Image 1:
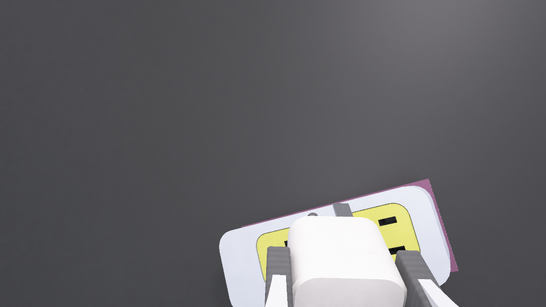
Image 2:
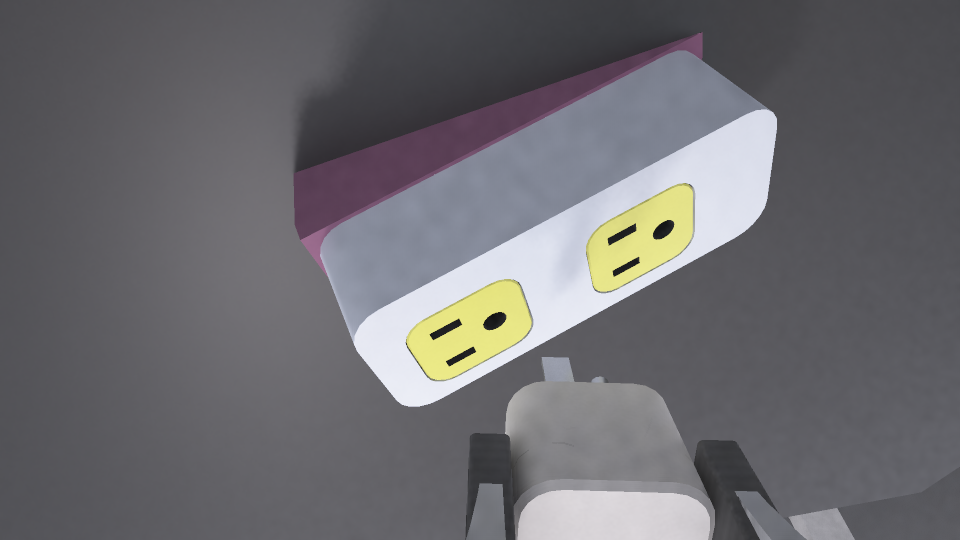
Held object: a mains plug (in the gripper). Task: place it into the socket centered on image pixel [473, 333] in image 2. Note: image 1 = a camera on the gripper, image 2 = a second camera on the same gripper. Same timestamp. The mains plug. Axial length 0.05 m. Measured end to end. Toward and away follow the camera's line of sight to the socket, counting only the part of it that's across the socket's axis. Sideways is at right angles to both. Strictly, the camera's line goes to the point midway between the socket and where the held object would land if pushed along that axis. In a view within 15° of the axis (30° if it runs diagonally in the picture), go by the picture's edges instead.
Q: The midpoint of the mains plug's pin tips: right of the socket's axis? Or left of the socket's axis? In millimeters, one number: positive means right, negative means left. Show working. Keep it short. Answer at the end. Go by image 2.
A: Tip at (574, 383), socket at (473, 333)
Gap along the axis ≈ 16.8 mm
Pushed straight in, it lands at (541, 332)
Its miss has a component of 59.0 px right
Scale that way ≈ 4.08 px/mm
Offset = 59.0 / 4.08 = 14.5 mm
Final answer: 14.5
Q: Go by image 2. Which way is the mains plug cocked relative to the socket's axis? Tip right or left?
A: Right
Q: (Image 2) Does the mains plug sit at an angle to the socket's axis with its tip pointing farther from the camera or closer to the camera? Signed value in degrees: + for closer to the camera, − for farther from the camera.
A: -33
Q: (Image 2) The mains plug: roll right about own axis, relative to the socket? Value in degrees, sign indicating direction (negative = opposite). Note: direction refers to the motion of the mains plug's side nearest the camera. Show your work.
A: Across its tip, its midline runs from (540, 382) to (608, 384)
Matched to the socket, that would run from (541, 394) to (607, 372)
So it's rolled about 23° right
Final answer: 23
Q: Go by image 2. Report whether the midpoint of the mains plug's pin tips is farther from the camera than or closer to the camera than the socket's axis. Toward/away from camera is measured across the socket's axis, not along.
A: Farther
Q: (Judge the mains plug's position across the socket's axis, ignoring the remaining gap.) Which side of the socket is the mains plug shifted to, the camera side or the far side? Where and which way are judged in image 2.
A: The far side, 15.5 mm.
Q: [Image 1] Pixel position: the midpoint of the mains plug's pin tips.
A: (326, 217)
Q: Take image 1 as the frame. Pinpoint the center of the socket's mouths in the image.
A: (380, 238)
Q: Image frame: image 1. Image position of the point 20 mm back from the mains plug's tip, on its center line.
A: (333, 245)
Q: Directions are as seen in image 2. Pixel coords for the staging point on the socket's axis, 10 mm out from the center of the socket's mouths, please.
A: (490, 364)
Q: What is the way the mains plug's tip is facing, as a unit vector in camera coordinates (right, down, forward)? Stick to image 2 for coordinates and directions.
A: [0.01, -0.36, 0.93]
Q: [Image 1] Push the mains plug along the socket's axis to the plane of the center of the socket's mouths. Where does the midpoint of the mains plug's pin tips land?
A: (337, 214)
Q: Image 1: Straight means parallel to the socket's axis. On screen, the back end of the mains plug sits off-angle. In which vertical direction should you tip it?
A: Up
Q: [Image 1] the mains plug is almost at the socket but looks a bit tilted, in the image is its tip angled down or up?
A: its tip is angled up.
